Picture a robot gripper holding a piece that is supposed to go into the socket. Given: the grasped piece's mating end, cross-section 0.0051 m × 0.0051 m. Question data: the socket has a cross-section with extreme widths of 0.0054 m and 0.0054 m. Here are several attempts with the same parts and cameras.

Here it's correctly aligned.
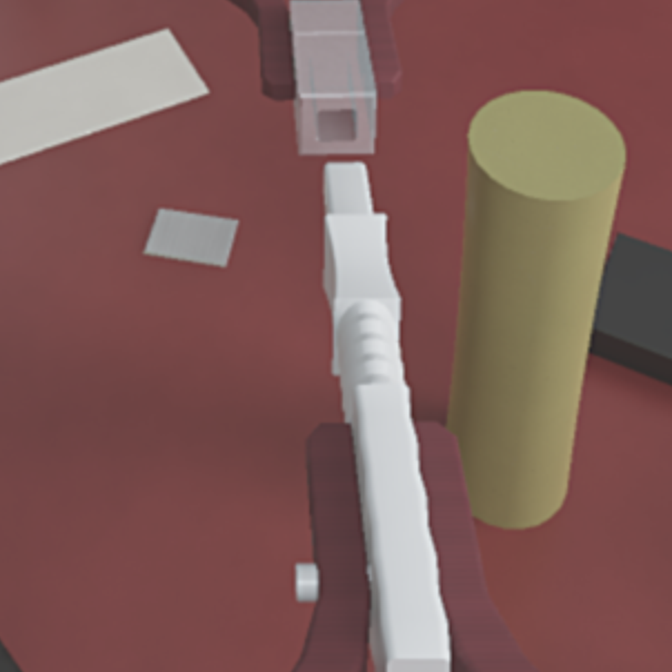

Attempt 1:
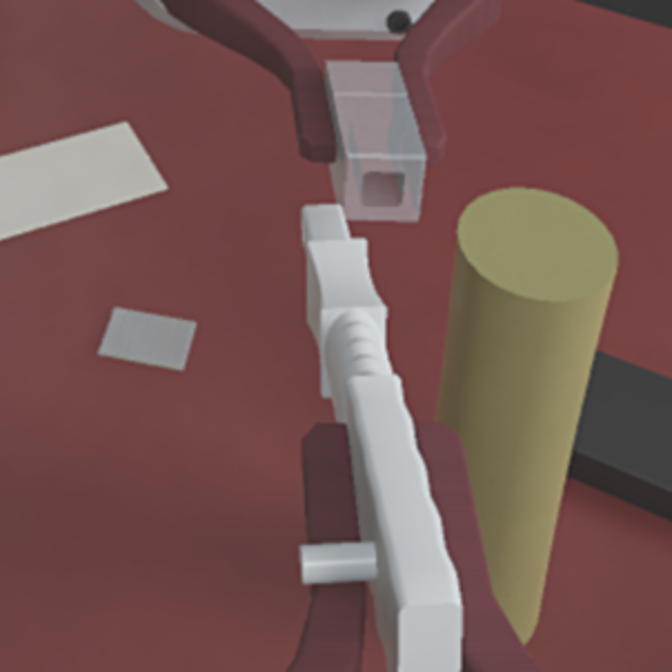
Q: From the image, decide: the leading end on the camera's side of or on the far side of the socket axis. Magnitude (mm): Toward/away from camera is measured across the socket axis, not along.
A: 2.8 mm to the far side

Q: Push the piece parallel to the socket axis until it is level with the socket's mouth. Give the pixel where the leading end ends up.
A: [321, 219]

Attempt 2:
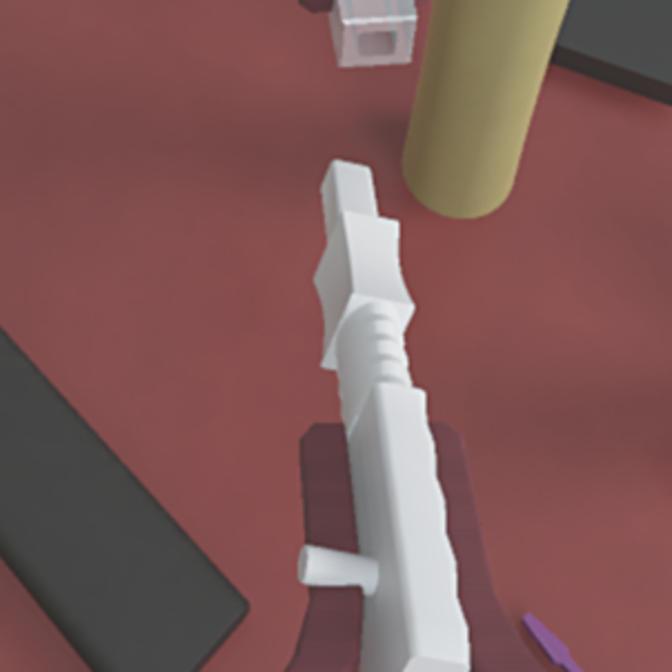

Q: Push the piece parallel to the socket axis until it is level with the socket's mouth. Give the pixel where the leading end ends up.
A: [323, 50]

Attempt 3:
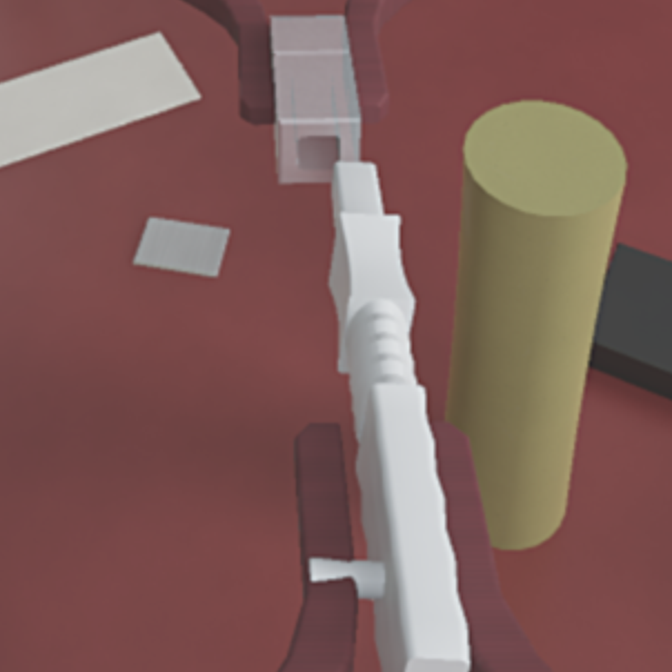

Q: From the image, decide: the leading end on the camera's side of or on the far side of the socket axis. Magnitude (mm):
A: 4.3 mm to the far side

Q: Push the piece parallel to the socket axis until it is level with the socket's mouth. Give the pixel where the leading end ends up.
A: [352, 176]

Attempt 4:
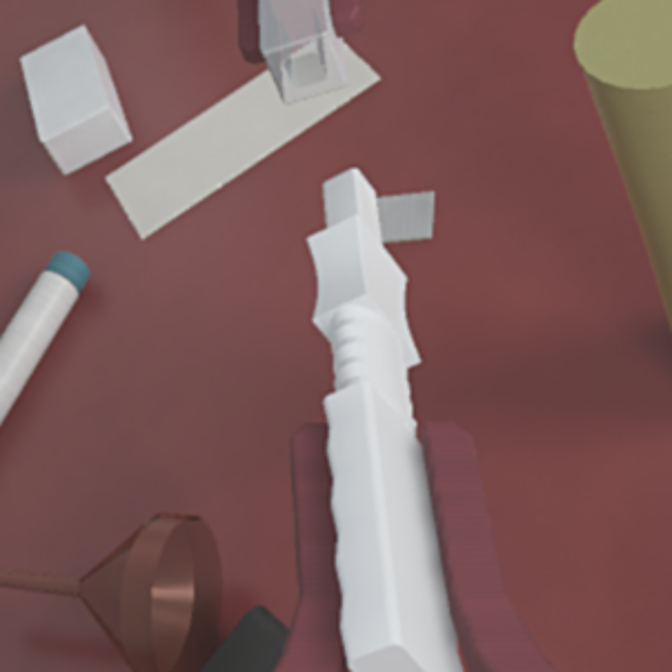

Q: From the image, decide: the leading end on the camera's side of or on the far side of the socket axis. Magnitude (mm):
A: 0.6 mm to the camera's side

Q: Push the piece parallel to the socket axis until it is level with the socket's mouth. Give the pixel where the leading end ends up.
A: [332, 64]

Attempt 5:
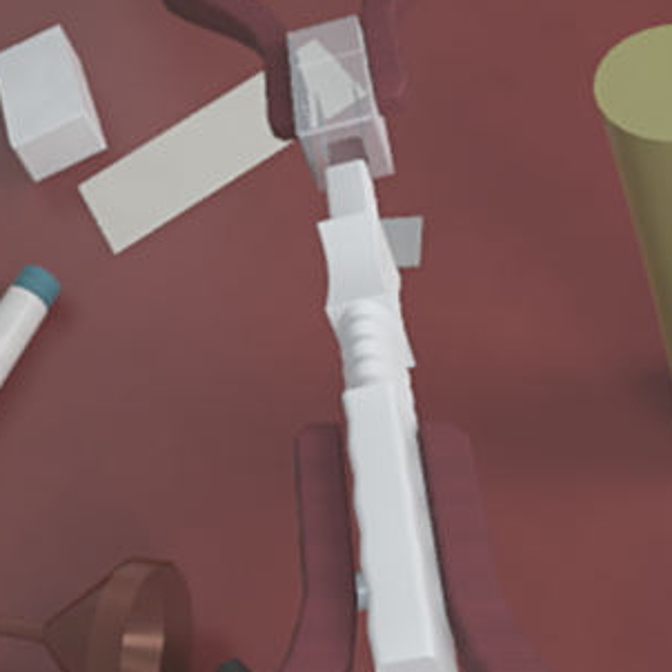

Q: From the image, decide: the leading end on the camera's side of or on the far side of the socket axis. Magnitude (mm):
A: 0.0 mm

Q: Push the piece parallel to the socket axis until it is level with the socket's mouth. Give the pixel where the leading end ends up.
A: [345, 155]

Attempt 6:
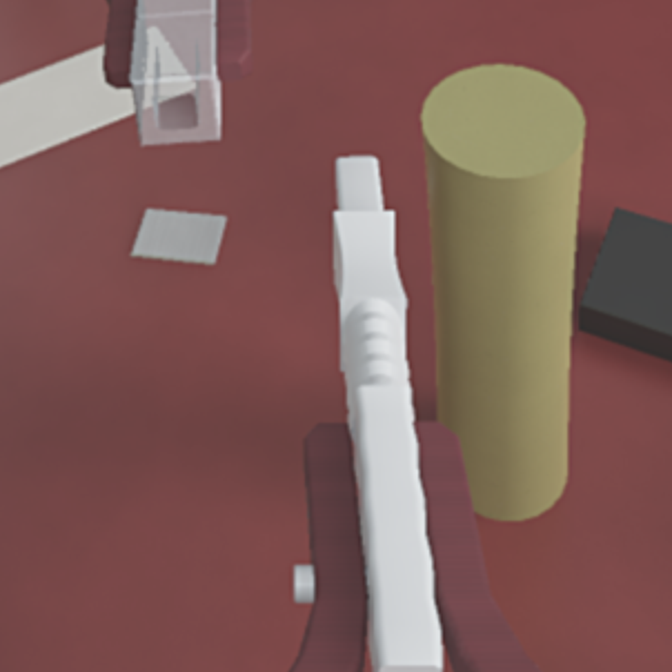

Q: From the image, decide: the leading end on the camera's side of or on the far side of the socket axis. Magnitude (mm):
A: 9.4 mm to the far side

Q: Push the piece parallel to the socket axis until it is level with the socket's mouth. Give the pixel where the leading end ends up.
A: [355, 163]

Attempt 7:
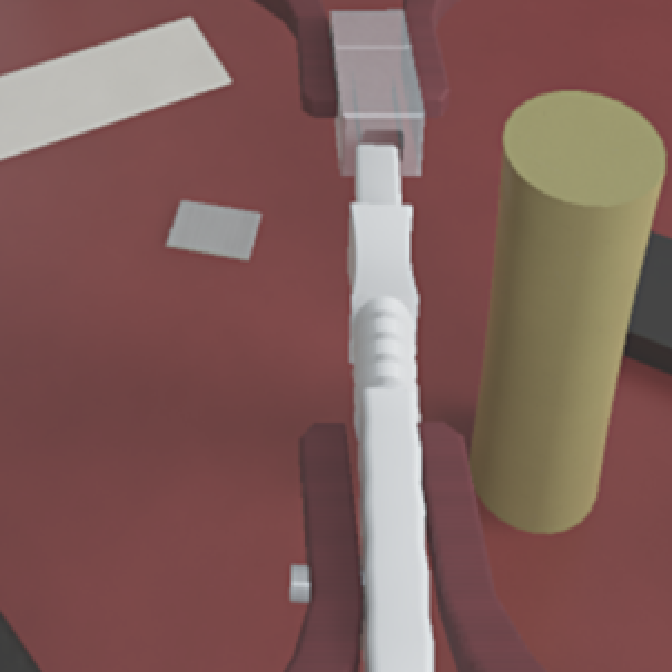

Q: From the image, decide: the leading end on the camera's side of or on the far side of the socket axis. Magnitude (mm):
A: 0.4 mm to the camera's side

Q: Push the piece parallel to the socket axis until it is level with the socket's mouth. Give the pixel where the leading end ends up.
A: [373, 145]
